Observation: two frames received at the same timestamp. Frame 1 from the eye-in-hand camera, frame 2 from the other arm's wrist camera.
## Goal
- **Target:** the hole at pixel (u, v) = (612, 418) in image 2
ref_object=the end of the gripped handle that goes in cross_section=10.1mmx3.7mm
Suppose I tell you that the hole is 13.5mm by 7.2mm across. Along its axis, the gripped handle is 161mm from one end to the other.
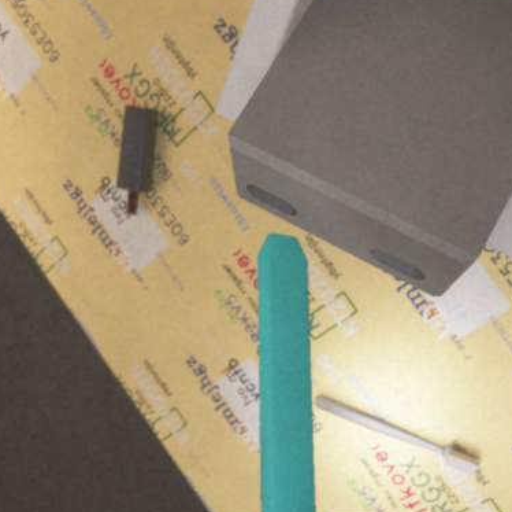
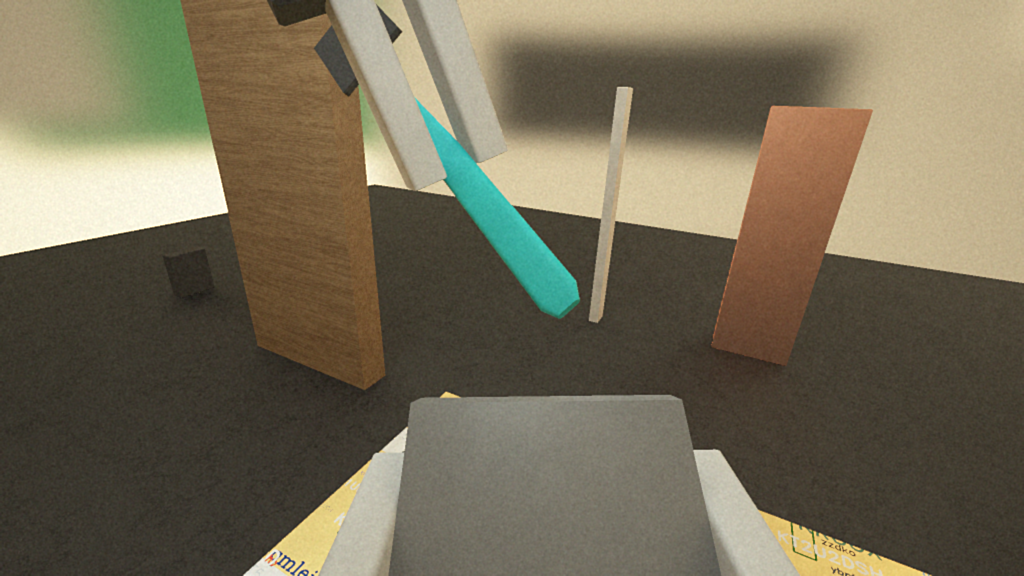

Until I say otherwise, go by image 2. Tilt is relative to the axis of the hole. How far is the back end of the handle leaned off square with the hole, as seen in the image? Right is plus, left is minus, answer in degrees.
-30°

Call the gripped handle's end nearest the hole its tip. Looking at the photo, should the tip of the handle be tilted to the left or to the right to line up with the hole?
To the left.

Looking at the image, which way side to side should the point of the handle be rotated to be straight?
Left

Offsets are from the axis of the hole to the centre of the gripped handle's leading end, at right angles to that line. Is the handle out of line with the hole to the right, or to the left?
left

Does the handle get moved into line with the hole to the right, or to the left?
right

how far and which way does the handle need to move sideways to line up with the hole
7.0 mm right

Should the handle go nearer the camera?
No
